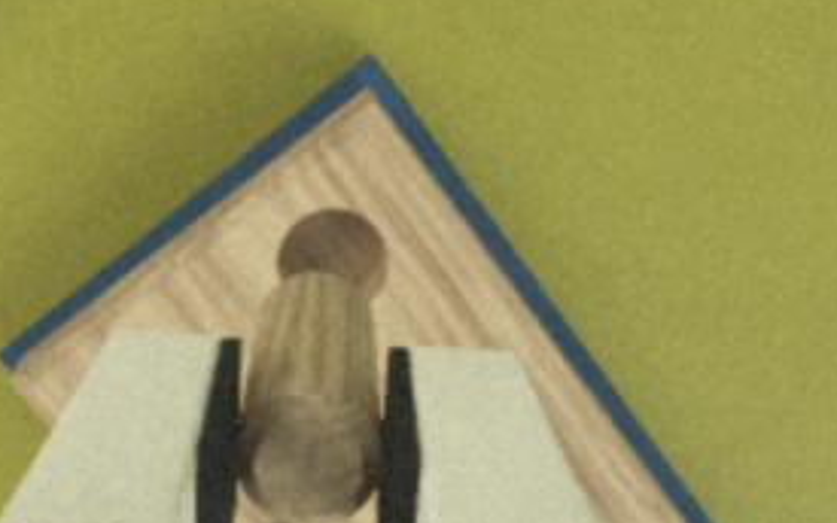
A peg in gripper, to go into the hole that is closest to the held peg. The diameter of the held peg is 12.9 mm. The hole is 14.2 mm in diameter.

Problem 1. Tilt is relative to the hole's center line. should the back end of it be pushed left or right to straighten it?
right
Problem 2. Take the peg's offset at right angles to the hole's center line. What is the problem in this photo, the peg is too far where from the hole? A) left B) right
A
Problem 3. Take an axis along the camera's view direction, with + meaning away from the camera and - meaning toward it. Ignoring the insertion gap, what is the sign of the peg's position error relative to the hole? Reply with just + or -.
-
